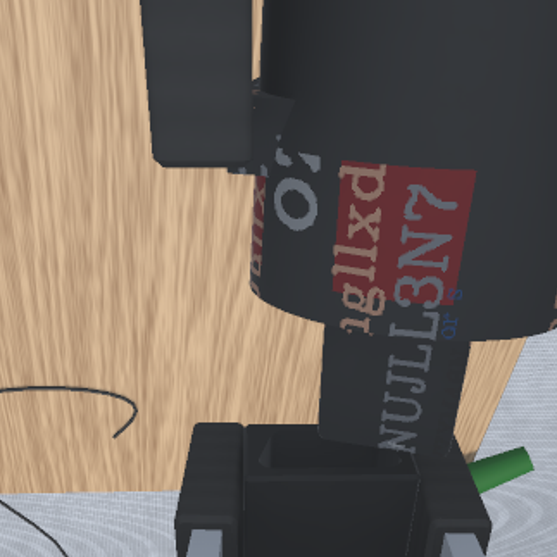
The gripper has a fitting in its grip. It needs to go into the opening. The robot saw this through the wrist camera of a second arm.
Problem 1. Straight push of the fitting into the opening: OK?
No. Turn the fitting 16 degrees counterclockwise, as seen from its back end. Shift the fitting 5 mm left and 1 mm away from the camera. Then slide it straight in.

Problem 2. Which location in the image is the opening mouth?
(328, 447)

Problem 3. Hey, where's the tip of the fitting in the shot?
(383, 434)

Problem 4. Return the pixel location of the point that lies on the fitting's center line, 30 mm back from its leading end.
(427, 100)

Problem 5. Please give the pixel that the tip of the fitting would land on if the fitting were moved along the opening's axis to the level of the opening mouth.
(380, 457)

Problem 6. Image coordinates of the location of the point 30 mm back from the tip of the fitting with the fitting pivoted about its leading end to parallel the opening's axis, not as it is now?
(427, 100)
